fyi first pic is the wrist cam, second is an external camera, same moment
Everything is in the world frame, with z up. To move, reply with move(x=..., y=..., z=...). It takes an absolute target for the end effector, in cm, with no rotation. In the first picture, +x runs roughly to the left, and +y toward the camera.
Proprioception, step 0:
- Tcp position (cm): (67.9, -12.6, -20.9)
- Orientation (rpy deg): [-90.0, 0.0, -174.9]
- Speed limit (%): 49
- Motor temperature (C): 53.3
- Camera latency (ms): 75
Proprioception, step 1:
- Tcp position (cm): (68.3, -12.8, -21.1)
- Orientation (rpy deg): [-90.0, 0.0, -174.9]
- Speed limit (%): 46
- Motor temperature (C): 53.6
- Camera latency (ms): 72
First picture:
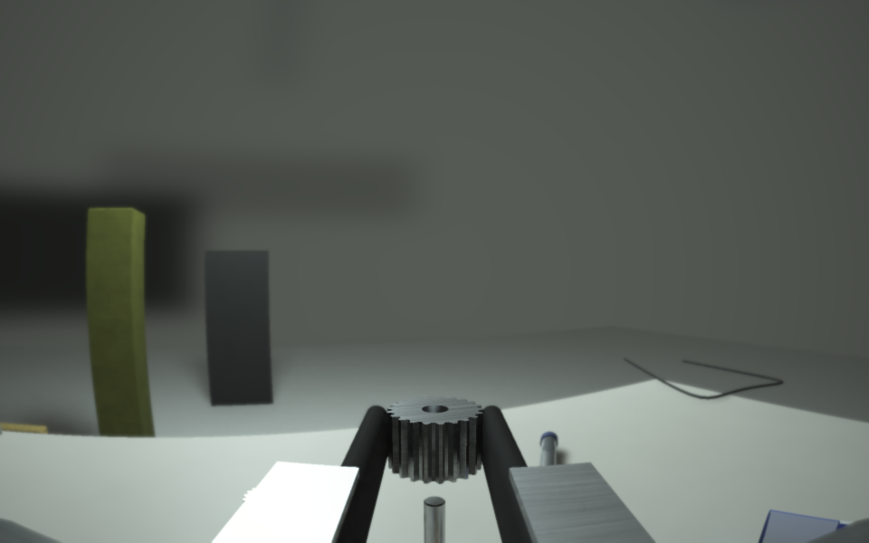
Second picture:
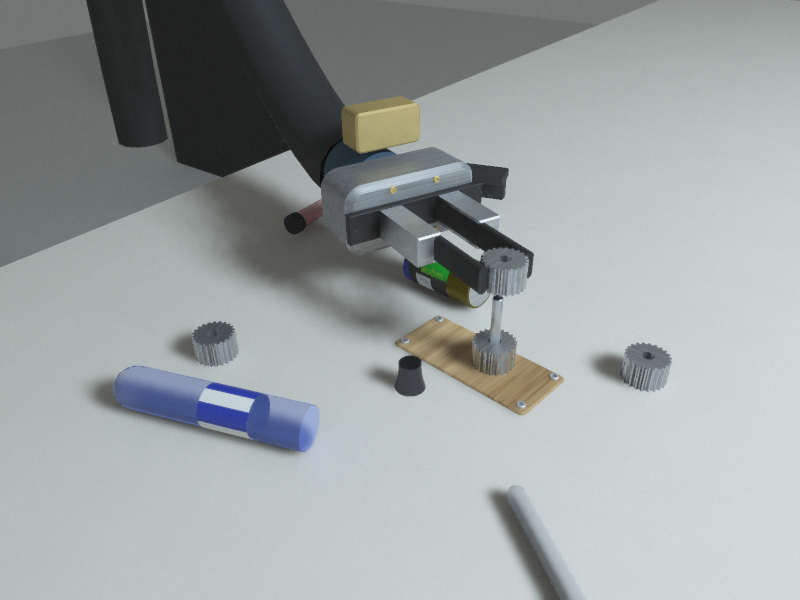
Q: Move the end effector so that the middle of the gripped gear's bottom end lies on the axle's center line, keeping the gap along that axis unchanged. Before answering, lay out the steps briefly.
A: Now at (68.3, -12.8, -21.1)
Move by (0.0, 0.3, 0.0)
x: 68.3 + 0.0 = 68.3
y: -12.8 + 0.3 = -12.5
z: -21.1 + 0.0 = -21.1
Answer: move(x=68.3, y=-12.5, z=-21.1)
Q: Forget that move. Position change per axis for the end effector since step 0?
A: (0.4, -0.2, -0.2)
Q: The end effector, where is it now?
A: (68.3, -12.8, -21.1)
